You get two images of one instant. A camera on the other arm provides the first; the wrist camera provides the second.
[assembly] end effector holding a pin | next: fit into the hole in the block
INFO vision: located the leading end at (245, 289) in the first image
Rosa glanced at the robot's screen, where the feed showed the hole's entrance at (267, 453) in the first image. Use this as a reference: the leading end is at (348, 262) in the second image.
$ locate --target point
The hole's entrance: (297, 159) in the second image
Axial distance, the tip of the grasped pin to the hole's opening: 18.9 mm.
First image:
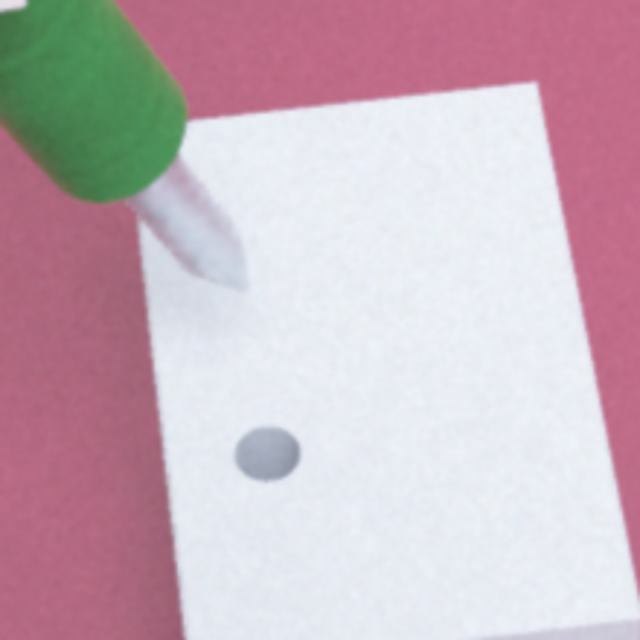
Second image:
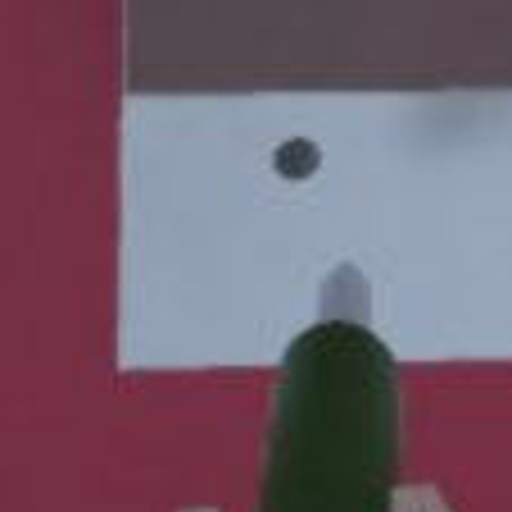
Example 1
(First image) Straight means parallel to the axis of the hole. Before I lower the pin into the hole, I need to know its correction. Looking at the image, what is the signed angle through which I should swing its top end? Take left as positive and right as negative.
-17°

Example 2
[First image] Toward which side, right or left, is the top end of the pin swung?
left

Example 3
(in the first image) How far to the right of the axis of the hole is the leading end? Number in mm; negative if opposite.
-0.3

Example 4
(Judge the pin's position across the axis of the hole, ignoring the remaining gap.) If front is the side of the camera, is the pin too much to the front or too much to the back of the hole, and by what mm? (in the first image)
Too much to the back, 4.1 mm.

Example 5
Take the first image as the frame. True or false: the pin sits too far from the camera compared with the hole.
True

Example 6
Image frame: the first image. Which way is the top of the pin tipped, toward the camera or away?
toward

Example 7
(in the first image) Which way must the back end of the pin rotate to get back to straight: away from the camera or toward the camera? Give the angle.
Away from the camera, 10°
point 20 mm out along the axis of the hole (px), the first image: (252, 319)
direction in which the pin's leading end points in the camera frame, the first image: [0.26, 0.27, 0.93]
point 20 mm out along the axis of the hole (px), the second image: (313, 271)
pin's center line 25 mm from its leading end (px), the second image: (340, 364)
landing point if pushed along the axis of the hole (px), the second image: (329, 157)
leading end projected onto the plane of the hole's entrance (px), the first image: (260, 417)

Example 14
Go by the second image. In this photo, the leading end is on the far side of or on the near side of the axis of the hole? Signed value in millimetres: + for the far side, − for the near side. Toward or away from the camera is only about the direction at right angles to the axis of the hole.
0.6
